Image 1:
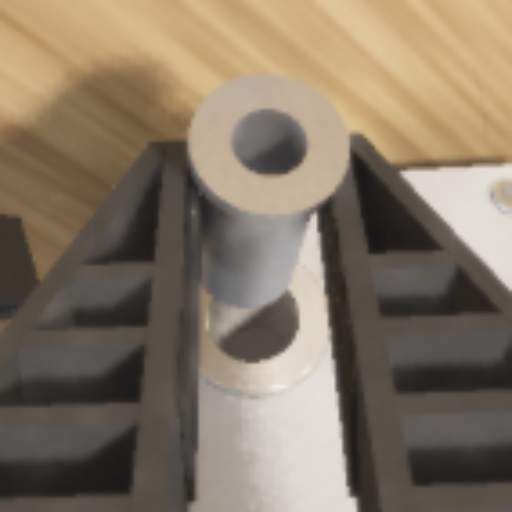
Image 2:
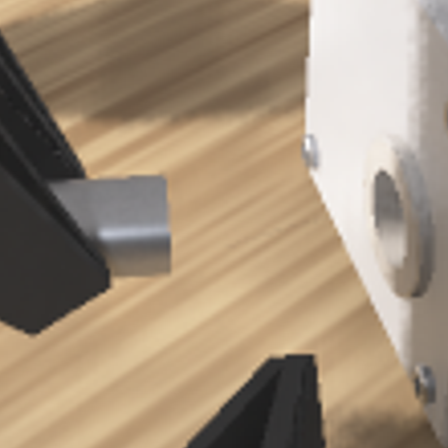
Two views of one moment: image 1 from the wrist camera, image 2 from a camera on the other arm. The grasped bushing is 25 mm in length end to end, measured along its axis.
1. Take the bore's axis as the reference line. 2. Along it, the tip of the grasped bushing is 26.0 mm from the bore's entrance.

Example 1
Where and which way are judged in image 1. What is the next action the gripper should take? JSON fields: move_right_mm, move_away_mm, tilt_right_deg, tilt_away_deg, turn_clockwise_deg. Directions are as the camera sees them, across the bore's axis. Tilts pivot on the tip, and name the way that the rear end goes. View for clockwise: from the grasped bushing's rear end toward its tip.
{"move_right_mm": 0.2, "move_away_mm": 4.2, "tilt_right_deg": -9, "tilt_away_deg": 0, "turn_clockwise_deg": 0}
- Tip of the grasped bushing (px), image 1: (243, 260)
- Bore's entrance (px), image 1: (253, 318)
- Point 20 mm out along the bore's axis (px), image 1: (244, 248)
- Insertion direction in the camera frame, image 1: [0.09, 0.53, 0.84]
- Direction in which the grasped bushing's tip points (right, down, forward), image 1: [-0.06, 0.54, 0.84]
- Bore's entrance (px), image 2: (388, 218)
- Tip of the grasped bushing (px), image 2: (167, 224)
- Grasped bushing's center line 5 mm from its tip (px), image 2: (122, 227)
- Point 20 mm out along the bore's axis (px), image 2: (221, 245)
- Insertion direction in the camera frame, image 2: [0.94, -0.17, 0.30]
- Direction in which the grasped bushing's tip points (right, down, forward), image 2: [0.98, -0.07, 0.19]
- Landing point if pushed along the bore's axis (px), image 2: (391, 189)
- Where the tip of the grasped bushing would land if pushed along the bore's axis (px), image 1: (255, 350)
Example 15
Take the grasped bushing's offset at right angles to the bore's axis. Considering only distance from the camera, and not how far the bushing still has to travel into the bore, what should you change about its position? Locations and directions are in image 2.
Move it farther from the camera
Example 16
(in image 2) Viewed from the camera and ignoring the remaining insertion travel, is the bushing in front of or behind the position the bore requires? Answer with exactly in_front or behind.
in_front
